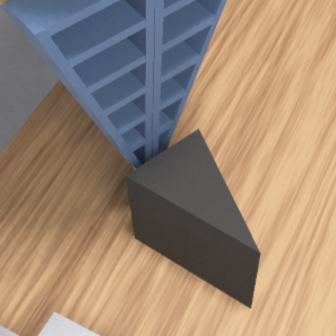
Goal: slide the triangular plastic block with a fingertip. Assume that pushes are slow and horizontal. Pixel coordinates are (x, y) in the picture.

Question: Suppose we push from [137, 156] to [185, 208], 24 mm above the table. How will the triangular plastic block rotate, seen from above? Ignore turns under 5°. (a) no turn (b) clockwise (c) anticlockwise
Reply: a
